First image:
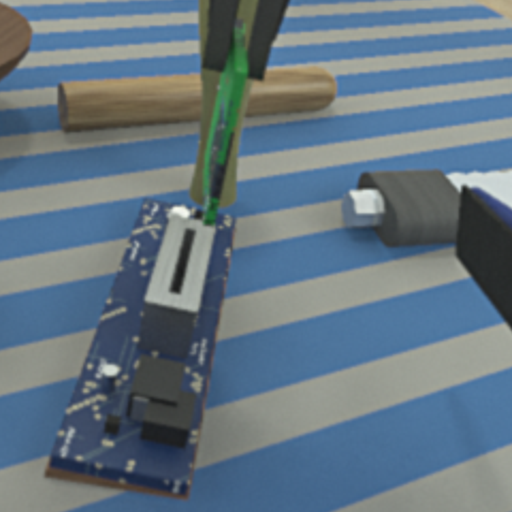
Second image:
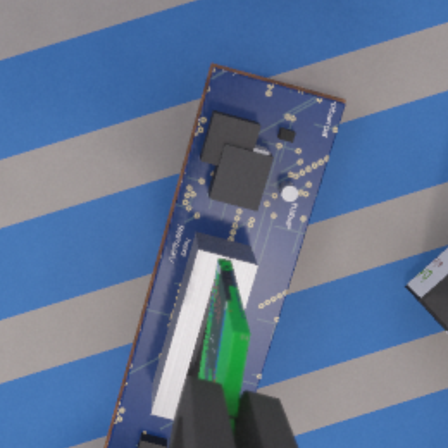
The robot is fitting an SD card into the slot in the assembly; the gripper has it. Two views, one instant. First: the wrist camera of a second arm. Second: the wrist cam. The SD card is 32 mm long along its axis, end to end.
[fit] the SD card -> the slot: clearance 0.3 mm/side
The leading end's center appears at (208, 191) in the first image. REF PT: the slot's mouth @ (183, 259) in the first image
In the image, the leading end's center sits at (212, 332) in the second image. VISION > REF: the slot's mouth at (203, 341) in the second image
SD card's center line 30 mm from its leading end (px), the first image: (237, 52)
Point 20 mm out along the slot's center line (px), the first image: (197, 186)
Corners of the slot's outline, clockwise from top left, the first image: (185, 227), (196, 230), (180, 294), (168, 292)
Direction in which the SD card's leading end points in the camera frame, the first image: [-0.19, 0.83, 0.53]
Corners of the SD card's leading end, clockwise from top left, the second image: (217, 257), (231, 259), (207, 405), (194, 404)
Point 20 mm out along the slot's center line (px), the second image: (208, 385)
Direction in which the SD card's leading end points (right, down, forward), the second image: [0.00, -0.20, 0.98]
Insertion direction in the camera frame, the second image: [0.00, -0.20, 0.98]
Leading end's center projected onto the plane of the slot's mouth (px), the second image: (205, 281)
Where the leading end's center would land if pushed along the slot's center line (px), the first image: (187, 292)

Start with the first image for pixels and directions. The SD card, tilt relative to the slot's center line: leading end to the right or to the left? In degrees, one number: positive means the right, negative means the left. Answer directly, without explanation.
0

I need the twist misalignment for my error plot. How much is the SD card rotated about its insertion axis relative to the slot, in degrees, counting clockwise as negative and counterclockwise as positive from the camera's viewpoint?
7°

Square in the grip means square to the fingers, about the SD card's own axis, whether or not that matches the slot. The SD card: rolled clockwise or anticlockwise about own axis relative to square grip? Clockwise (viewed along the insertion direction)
Anticlockwise

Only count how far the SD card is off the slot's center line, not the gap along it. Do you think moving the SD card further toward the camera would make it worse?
Yes

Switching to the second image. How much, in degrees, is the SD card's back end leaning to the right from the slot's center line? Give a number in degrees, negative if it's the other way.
0
